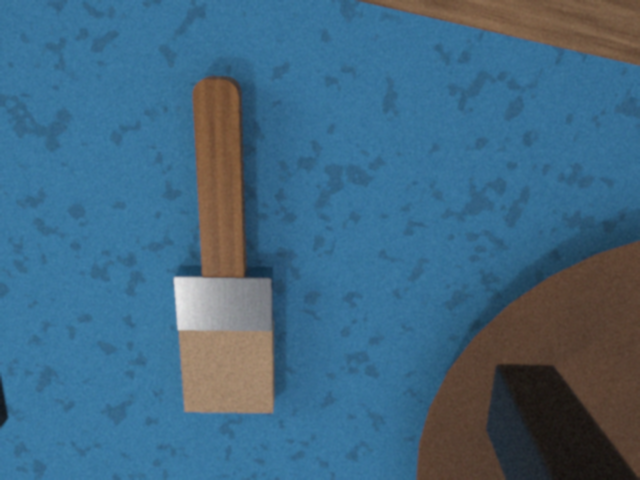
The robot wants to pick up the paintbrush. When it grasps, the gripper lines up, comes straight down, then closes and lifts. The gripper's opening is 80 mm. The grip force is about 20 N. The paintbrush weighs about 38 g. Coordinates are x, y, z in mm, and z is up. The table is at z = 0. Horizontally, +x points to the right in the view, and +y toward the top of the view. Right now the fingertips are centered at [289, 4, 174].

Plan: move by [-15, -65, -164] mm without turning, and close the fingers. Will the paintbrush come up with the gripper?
Yes.
